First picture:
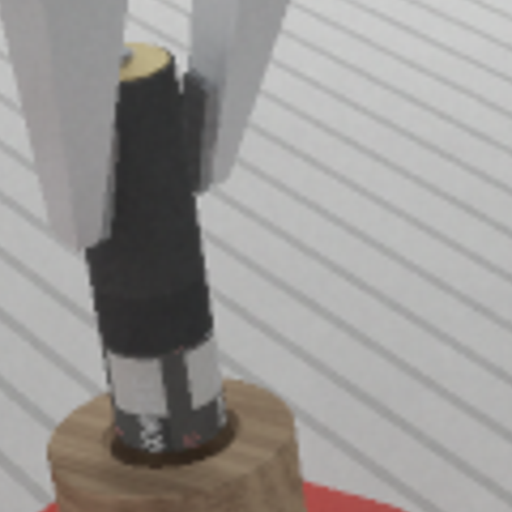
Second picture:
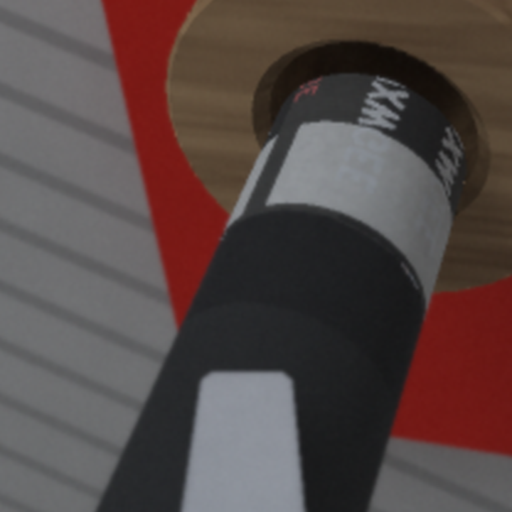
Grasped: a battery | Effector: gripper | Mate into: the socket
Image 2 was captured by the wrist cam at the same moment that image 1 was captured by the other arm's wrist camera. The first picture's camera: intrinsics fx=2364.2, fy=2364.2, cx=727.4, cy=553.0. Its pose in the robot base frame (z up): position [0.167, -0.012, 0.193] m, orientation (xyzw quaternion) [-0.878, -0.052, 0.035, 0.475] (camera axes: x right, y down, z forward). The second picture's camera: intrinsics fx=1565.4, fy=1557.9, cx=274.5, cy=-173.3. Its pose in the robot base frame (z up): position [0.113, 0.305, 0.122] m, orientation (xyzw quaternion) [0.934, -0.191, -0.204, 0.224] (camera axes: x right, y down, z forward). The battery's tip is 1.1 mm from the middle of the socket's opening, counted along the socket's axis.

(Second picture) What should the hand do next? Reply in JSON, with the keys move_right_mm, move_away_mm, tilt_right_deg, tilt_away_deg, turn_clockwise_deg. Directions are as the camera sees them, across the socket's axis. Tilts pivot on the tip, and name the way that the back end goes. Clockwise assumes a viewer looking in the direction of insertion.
{"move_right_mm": -0.4, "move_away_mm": 0.1, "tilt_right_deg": 0, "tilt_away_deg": 0, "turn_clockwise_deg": 0}
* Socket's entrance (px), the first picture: [171, 432]
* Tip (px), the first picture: [172, 426]
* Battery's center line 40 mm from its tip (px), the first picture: [126, 140]
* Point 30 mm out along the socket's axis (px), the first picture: [137, 223]
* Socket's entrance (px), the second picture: [368, 137]
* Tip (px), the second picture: [370, 148]
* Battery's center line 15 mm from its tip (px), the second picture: [313, 300]
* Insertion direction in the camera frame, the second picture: [0.30, -0.50, 0.82]
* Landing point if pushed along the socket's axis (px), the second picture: [374, 138]
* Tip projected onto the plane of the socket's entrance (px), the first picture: [173, 433]
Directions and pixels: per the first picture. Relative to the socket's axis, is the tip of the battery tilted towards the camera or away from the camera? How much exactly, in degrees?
0°
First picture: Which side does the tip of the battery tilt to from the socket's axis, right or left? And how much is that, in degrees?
0°
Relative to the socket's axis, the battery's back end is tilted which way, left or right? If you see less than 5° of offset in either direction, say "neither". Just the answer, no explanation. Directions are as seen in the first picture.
neither
